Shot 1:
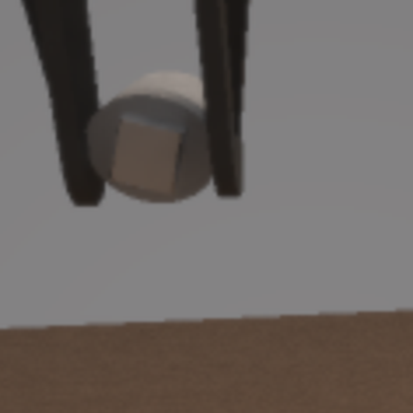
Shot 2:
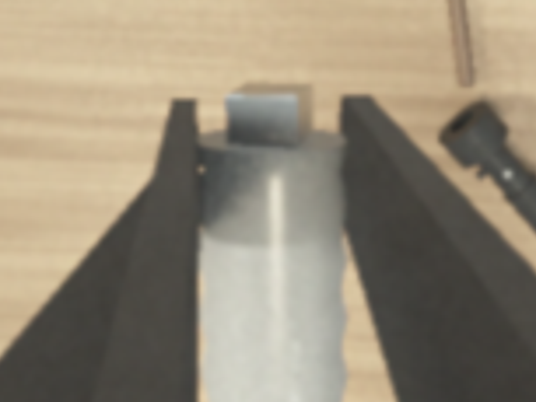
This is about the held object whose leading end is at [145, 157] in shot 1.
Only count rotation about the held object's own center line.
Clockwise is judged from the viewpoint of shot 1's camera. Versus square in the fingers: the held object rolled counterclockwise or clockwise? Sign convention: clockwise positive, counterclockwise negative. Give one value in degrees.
+16.8

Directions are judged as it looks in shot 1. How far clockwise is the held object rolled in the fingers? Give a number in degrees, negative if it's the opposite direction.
+16.8

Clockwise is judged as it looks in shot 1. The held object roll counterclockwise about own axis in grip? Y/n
no

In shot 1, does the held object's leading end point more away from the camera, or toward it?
toward

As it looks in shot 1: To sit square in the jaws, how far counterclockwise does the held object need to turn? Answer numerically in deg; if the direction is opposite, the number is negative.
+16.8
